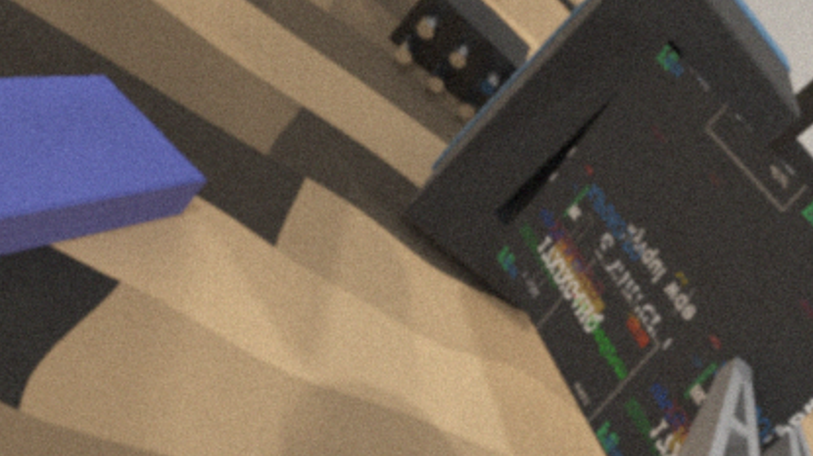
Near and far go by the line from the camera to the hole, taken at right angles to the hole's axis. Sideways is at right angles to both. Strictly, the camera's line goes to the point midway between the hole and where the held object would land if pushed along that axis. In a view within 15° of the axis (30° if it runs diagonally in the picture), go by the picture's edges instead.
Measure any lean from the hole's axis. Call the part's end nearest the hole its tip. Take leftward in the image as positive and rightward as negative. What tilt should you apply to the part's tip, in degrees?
-31.5°

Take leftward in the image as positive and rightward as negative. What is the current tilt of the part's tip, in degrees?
31.5°

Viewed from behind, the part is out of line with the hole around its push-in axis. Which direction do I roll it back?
Clockwise
